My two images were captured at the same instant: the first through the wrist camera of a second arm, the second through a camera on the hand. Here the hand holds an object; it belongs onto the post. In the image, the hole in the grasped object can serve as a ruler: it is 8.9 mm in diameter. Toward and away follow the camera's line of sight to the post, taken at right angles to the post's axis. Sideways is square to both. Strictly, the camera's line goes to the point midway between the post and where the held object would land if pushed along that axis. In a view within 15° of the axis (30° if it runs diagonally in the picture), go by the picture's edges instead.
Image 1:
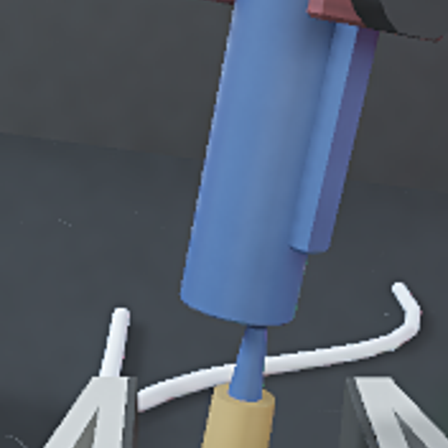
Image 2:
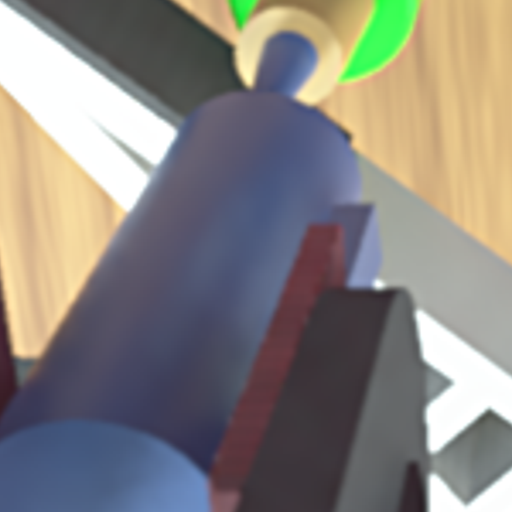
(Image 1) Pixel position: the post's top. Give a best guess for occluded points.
[257, 326]
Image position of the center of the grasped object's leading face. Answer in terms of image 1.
[236, 307]
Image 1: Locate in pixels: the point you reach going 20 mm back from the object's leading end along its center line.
[274, 124]
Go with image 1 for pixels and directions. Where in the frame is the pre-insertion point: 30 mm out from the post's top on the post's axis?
[307, 52]
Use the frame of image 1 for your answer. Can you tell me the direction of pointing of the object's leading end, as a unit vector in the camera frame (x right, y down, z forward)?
[-0.17, 0.93, 0.34]
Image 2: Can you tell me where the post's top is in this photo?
[265, 105]
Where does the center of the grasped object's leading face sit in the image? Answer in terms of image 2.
[263, 181]
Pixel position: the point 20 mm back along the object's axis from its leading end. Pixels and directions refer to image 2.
[197, 321]
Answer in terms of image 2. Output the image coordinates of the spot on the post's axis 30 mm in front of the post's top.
[153, 329]
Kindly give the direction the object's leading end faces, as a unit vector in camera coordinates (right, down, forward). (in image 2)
[0.00, -0.40, 0.92]
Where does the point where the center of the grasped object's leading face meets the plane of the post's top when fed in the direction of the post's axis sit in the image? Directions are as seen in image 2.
[271, 164]
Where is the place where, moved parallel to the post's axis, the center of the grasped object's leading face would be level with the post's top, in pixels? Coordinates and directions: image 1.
[232, 330]
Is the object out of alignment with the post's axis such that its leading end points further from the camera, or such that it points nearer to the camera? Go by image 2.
further
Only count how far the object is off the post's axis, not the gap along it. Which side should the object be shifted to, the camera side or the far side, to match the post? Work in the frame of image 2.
The camera side, 3.7 mm.
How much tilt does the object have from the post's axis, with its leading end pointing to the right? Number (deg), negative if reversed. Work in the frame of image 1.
-2
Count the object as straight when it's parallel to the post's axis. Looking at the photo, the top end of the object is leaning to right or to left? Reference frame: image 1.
right
